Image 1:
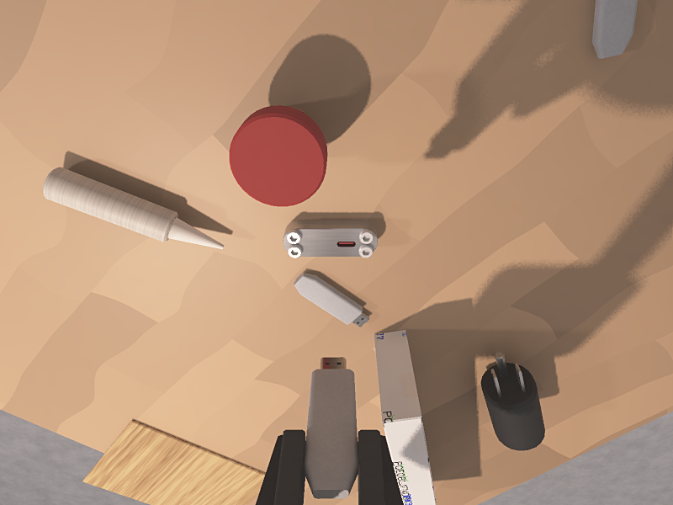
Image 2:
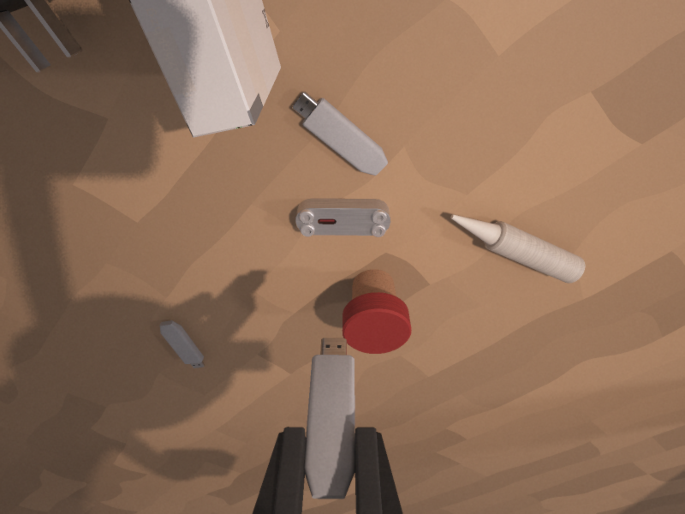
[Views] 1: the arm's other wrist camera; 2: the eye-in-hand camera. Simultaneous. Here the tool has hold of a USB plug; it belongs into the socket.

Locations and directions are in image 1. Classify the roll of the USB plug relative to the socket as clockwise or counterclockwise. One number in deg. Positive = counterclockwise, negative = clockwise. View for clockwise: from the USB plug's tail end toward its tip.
0
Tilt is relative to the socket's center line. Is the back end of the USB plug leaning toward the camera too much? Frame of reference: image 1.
Yes
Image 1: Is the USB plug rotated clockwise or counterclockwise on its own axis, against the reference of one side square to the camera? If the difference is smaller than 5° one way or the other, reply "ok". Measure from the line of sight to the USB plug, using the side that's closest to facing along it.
ok
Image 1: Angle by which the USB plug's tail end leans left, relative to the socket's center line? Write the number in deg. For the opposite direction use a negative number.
0
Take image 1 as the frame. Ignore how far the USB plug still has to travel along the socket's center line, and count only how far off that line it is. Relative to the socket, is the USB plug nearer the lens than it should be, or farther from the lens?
Farther
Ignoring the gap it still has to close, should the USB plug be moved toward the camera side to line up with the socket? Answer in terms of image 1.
Yes
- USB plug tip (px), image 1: (333, 359)
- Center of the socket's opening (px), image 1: (346, 244)
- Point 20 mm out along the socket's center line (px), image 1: (346, 268)
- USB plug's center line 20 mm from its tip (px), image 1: (332, 408)
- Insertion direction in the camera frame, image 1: [0.00, -0.53, 0.85]
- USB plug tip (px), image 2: (333, 339)
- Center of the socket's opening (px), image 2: (326, 221)
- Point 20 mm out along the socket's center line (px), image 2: (325, 248)
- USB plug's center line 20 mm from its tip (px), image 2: (331, 399)
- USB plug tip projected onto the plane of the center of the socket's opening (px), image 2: (337, 218)
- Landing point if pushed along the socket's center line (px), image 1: (336, 247)
